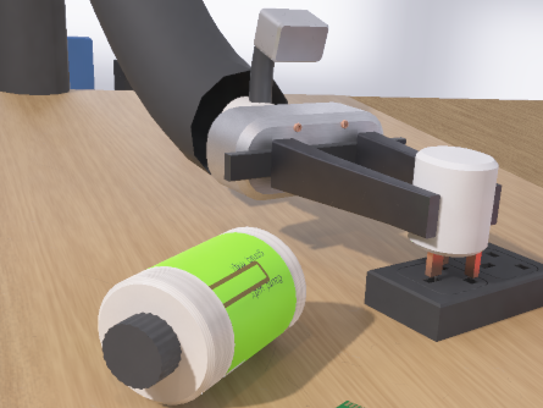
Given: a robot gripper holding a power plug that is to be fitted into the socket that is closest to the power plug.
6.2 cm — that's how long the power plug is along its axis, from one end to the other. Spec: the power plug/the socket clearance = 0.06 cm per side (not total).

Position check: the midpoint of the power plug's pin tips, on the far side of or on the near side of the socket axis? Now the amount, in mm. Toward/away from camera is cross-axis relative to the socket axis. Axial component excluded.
near side, 0.3 mm
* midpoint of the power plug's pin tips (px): [443, 272]
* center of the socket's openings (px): [442, 276]
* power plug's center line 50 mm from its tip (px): [454, 179]
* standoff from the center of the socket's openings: 2.6 mm
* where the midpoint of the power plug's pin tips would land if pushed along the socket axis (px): [442, 277]
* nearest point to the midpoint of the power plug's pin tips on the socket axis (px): [442, 272]
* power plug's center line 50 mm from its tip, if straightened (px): [454, 178]
